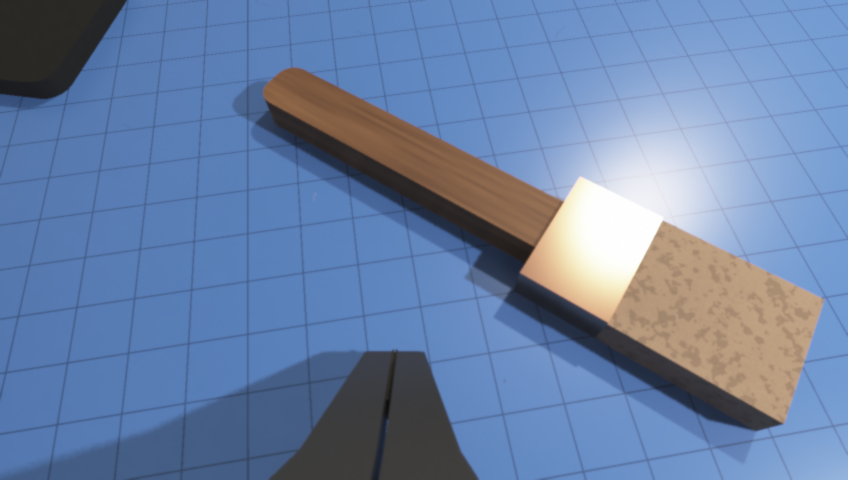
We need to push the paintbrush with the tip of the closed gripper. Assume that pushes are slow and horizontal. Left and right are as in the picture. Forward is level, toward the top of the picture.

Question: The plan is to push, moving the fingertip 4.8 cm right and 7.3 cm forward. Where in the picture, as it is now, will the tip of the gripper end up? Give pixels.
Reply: (548, 135)

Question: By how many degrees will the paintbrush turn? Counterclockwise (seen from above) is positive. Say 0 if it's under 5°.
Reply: -30
